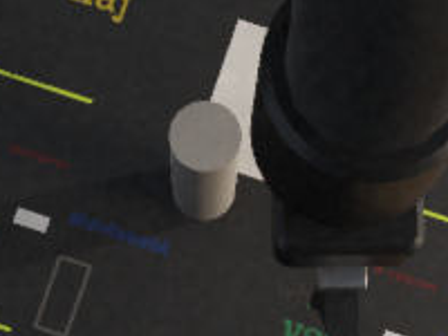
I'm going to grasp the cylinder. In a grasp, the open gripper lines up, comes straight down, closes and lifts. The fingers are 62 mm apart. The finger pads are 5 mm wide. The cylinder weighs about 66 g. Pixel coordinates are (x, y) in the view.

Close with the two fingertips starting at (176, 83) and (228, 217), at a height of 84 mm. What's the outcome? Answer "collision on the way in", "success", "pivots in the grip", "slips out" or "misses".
success
